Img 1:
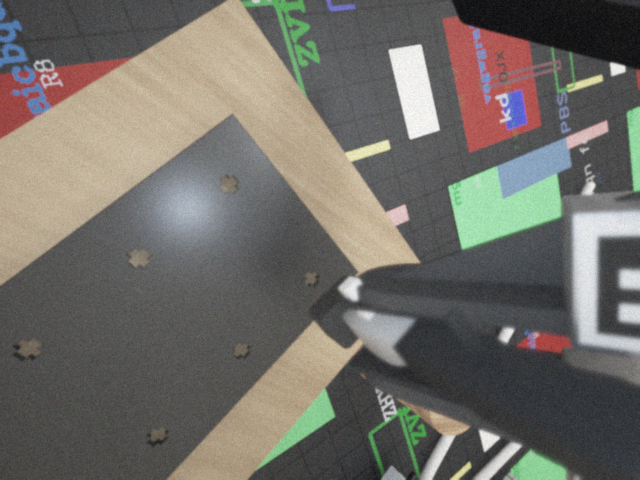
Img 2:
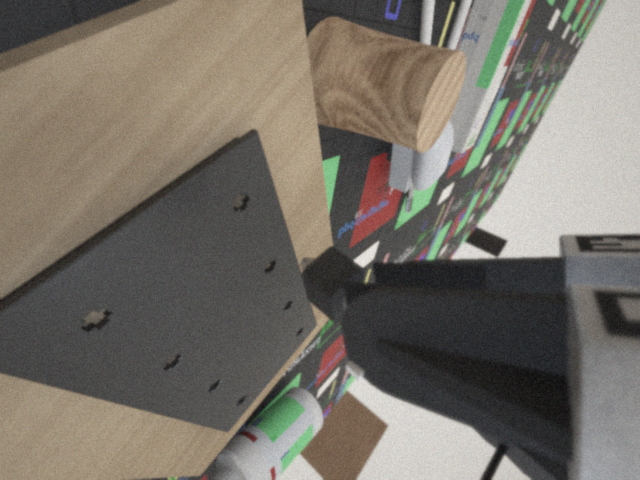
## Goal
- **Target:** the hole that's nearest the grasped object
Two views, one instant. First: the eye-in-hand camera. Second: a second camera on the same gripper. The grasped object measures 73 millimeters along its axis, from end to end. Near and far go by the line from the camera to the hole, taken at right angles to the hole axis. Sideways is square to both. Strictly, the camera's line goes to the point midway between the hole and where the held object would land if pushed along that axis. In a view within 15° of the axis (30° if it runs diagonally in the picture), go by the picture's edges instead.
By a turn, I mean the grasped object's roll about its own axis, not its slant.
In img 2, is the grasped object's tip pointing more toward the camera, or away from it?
away

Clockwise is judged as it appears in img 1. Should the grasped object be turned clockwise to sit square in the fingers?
yes
